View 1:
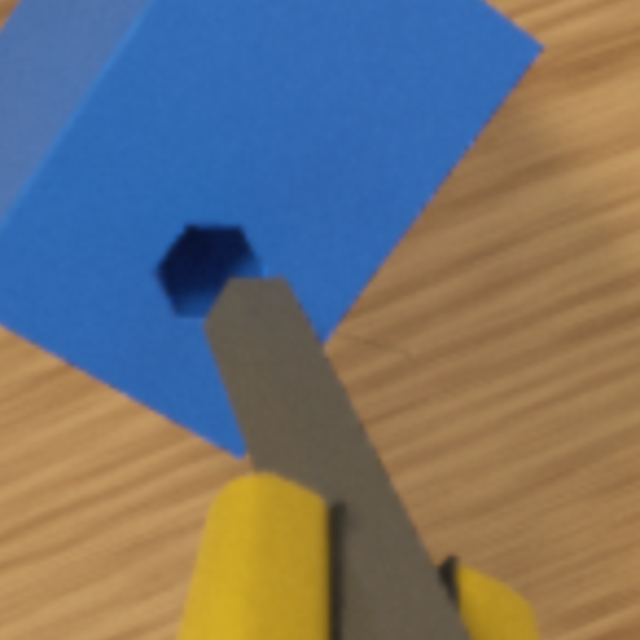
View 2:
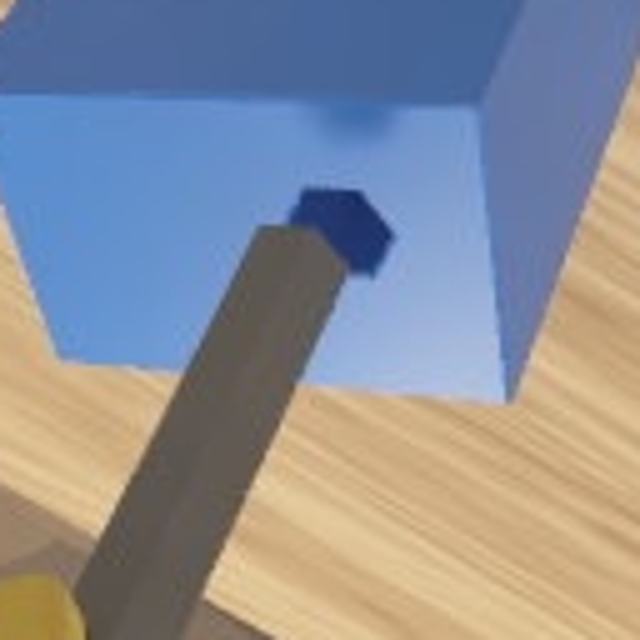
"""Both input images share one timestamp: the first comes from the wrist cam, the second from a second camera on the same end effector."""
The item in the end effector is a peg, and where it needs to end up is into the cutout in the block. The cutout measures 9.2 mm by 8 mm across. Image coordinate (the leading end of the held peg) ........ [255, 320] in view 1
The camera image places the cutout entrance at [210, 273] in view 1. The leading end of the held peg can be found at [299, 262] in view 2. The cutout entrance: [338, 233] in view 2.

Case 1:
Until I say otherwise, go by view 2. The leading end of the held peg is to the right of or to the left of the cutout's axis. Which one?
Left
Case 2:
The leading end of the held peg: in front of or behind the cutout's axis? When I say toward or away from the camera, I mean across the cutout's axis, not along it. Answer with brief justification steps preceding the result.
View 2: tip at [299, 262], cutout at [338, 233]
View 1: tip at [255, 320], cutout at [210, 273]
Let g be the gap along the axis, d the offset away from view 2's camera, and s the offset to the right in view 2
s ≈ -1.7 mm
In view 2 it looks 3.2 mm out along the axis: 0.68 g + 0.73 d + 0.01 s = 3.2
In view 1 it looks 4.8 mm out along the axis: 0.37 g - 0.92 d + 0.08 s = 4.8
Solving: g = 7.3 mm, d = -2.4 mm
Answer: In front
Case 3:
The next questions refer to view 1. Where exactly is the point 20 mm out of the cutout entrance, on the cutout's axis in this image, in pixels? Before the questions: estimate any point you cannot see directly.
[248, 369]
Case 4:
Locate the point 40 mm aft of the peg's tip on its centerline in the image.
[361, 563]
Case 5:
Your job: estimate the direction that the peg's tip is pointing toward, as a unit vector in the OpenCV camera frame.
[-0.30, -0.50, 0.81]
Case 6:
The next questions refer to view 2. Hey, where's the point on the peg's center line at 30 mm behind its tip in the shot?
[158, 554]
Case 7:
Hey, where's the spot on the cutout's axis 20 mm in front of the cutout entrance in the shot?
[255, 408]
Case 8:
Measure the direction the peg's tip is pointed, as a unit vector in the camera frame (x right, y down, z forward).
[0.34, -0.80, 0.50]
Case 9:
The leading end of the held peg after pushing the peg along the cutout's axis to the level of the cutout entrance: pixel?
[328, 202]
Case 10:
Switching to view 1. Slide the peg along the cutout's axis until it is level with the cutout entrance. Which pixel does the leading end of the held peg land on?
[241, 288]
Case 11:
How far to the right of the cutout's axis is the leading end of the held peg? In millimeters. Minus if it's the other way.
1.9
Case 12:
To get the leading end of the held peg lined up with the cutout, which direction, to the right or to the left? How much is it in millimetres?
Left, 1.9 mm
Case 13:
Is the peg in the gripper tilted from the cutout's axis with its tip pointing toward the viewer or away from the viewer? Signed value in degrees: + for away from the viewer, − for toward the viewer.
0
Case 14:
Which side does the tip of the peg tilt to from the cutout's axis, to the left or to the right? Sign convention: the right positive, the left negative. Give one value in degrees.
0
